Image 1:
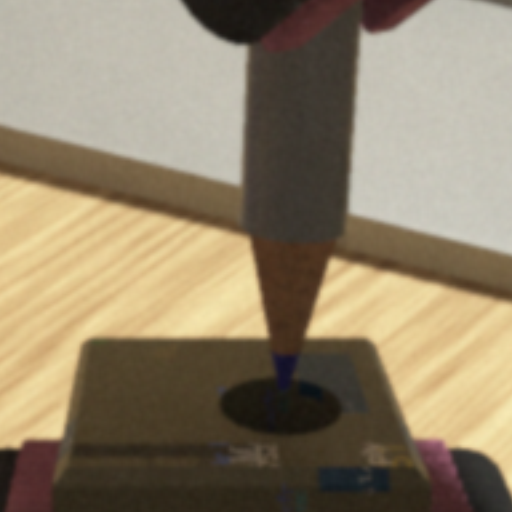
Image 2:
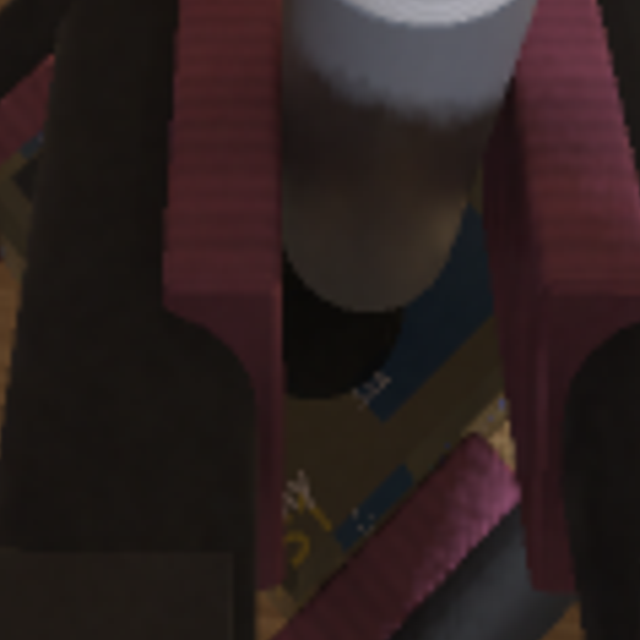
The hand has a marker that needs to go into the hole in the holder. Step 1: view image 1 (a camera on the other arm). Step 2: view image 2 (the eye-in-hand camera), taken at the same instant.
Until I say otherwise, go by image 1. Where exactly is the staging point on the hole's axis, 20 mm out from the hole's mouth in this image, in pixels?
(284, 256)
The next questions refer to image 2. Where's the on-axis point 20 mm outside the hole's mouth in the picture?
(313, 250)
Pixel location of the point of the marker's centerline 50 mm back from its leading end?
(380, 137)
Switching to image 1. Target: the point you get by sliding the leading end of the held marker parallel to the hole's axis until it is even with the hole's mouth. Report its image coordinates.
(283, 388)
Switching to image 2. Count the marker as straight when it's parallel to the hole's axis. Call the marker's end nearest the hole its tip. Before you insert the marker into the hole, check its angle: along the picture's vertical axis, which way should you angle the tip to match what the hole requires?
Down
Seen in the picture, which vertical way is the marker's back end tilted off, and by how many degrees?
Down, 2°
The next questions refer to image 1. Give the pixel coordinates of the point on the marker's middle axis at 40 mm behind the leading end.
(300, 89)
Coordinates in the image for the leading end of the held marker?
(283, 387)
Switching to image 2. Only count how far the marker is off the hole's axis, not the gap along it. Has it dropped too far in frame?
No
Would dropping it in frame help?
Yes
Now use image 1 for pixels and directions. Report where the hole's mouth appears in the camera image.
(280, 405)
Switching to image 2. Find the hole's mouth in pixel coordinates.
(313, 300)
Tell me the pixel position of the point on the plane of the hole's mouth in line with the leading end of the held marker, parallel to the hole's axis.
(357, 270)
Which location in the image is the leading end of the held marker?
(357, 270)
